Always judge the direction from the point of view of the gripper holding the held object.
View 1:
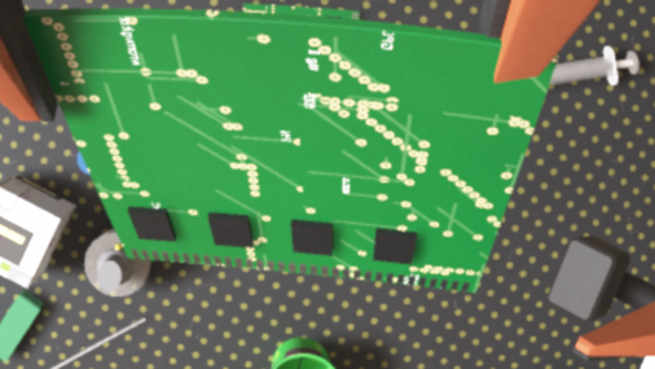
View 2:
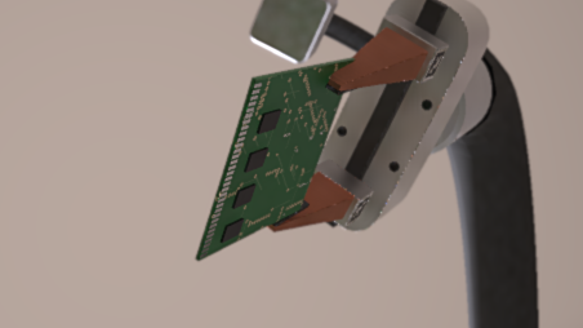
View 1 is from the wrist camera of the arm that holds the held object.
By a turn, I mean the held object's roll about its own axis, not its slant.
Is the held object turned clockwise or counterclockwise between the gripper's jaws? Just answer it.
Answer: Clockwise
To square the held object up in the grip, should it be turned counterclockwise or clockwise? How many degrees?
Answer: Counterclockwise, 5°
